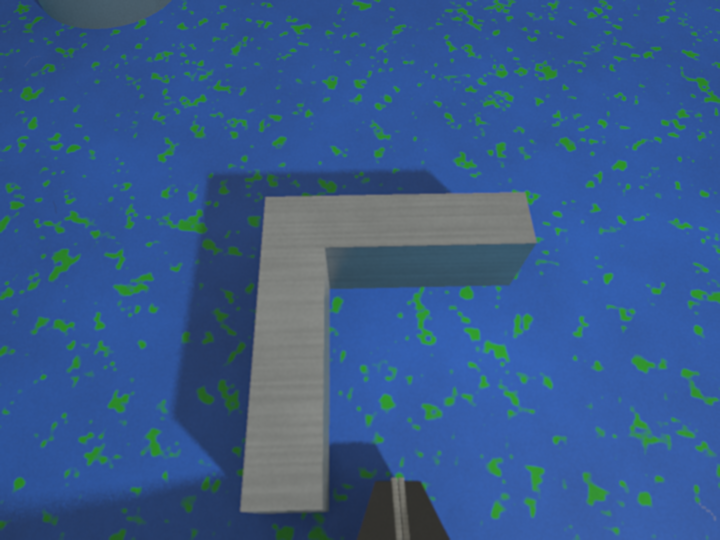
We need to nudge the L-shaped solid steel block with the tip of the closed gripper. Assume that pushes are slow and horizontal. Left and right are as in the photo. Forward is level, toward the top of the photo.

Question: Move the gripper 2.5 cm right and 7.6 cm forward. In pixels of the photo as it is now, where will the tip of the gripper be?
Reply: (464, 240)

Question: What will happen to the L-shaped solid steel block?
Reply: It slides, and turns counterclockwise by about 15° (seen from above).
